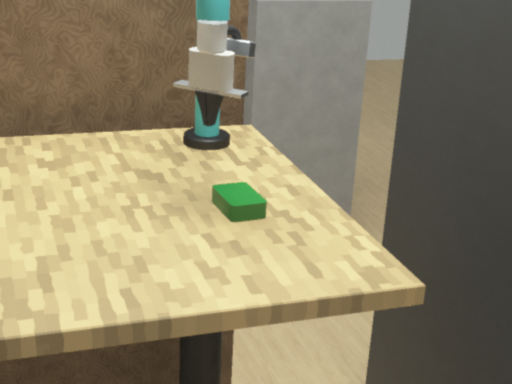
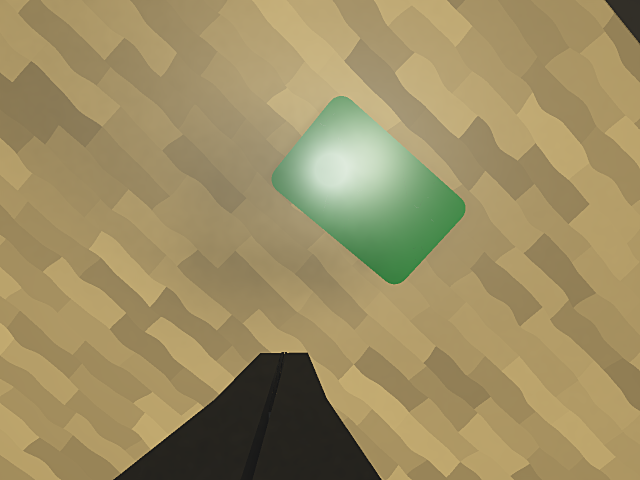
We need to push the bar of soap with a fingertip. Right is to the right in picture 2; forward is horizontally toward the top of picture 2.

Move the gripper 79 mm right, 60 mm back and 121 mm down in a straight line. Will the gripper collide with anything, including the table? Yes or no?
No
